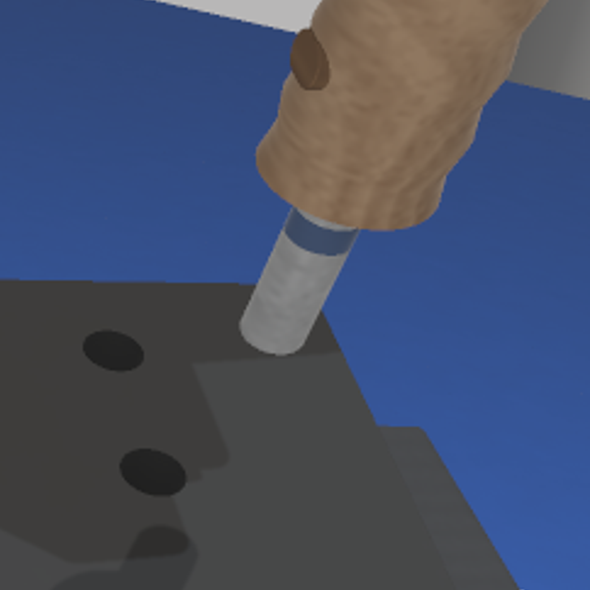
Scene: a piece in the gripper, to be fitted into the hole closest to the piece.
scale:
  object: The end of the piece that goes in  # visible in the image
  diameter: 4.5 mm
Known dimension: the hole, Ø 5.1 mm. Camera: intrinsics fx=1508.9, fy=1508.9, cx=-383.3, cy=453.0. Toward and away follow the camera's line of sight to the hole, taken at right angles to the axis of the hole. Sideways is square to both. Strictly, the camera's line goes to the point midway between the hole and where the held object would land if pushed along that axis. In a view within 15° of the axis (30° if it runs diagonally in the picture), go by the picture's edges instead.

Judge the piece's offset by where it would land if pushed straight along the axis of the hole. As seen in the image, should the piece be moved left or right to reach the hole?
Left
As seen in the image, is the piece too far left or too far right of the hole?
Too far right
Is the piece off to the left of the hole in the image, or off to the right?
It's off to the right.
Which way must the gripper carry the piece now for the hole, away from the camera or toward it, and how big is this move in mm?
Toward the camera, 2.7 mm.
